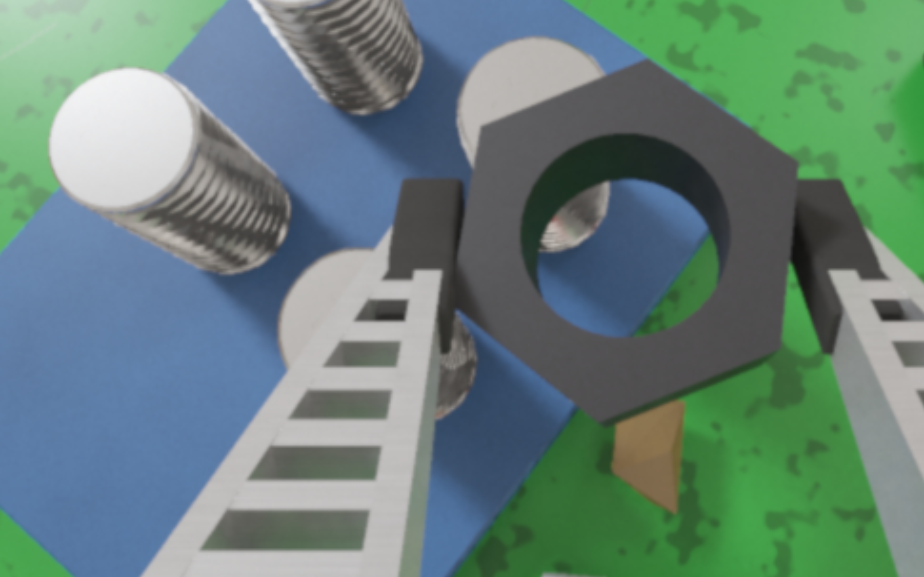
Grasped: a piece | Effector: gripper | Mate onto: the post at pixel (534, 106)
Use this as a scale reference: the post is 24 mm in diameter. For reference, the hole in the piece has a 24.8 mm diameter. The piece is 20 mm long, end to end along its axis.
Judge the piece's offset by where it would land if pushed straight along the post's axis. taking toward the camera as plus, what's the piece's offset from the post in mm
+25 mm
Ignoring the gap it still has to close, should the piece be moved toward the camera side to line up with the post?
No
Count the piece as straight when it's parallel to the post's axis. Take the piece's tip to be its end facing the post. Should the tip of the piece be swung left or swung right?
It should be swung left.
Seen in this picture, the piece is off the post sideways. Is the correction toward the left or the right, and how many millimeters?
Toward the left, 12 mm
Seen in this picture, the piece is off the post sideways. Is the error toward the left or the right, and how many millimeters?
Toward the right, 12 mm
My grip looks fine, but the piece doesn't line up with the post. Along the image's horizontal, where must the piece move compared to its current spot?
To the left of it.
